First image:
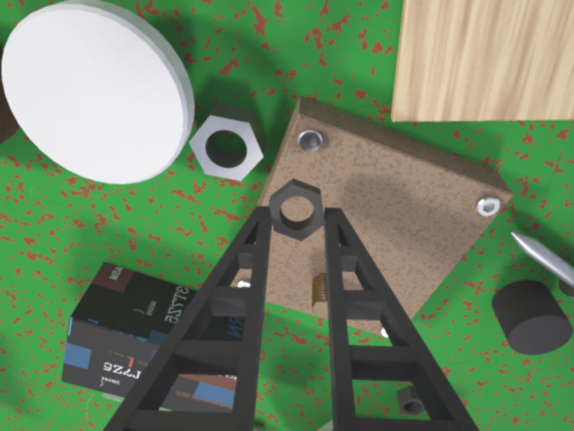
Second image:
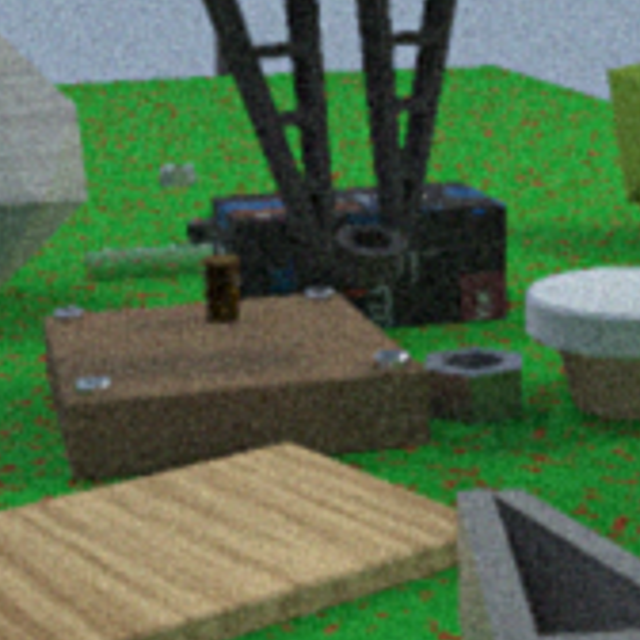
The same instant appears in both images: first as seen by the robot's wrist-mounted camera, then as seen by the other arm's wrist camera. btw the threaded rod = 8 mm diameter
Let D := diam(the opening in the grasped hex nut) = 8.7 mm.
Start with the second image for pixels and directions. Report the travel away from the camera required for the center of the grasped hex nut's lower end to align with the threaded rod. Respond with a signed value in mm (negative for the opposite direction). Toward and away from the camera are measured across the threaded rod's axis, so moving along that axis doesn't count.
30.0
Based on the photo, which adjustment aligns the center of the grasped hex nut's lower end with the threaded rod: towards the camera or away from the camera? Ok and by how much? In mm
away, 30.0 mm
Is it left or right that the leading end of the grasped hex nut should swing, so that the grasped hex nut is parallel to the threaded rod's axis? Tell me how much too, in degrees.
right, 8°
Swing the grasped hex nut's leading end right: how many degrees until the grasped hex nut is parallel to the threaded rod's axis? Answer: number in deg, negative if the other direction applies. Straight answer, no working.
8
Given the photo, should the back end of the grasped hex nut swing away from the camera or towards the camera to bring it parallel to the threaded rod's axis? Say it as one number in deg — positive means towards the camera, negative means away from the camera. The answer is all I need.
-15
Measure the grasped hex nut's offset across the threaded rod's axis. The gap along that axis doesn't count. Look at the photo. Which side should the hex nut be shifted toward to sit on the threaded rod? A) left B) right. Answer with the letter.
A
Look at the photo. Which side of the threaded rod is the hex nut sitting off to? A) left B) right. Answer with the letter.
B
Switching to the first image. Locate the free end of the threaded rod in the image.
[324, 309]
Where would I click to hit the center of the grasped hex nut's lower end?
[297, 205]
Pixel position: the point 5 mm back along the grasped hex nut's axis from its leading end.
[297, 211]
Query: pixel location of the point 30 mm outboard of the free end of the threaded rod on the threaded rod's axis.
[326, 397]
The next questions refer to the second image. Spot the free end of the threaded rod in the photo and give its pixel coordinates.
[220, 258]
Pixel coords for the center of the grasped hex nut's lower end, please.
[366, 271]
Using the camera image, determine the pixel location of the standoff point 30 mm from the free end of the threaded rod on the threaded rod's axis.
[214, 116]
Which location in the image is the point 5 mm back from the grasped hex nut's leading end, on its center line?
[369, 248]
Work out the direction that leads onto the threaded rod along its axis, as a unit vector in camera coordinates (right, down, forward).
[0.03, 0.98, 0.20]
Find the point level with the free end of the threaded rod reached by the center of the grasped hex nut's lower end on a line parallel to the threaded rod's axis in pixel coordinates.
[366, 282]
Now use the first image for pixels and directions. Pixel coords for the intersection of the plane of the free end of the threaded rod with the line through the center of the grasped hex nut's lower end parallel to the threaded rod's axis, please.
[297, 201]
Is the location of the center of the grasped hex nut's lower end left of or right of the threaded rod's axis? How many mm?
left, 7.9 mm
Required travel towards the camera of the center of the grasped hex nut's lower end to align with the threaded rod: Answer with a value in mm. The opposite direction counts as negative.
-41.2
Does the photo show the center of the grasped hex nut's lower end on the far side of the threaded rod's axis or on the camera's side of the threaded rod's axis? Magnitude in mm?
camera's side, 41.2 mm
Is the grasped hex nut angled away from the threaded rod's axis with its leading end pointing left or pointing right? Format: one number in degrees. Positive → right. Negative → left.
-2
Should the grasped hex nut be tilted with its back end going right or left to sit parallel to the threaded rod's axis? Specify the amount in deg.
left, 2°
